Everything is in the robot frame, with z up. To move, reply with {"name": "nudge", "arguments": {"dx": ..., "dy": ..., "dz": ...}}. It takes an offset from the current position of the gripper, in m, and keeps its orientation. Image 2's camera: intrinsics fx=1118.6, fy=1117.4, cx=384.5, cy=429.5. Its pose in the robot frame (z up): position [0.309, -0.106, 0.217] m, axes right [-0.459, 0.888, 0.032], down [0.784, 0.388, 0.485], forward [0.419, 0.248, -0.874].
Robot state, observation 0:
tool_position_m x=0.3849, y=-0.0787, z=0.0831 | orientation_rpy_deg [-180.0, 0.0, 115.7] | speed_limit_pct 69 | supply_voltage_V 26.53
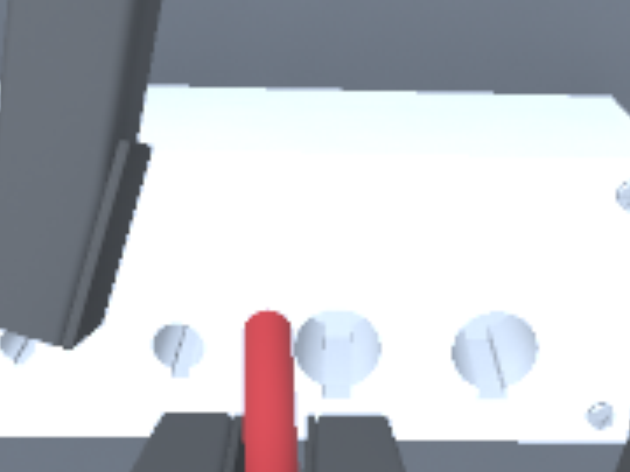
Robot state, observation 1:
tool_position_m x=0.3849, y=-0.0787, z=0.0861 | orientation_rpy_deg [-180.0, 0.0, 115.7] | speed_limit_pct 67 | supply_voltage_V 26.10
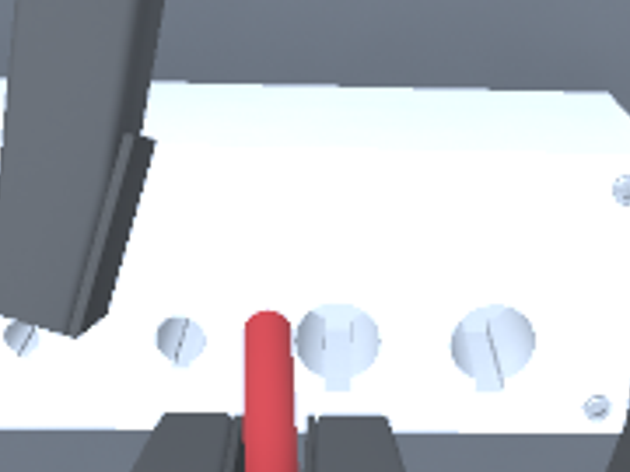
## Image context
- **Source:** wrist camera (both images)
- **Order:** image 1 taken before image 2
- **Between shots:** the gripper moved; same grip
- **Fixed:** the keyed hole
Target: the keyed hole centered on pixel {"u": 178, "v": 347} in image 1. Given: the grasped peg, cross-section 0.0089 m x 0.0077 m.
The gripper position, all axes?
x=0.3849, y=-0.0787, z=0.0861
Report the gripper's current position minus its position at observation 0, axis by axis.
x=0.0000, y=0.0000, z=0.0030
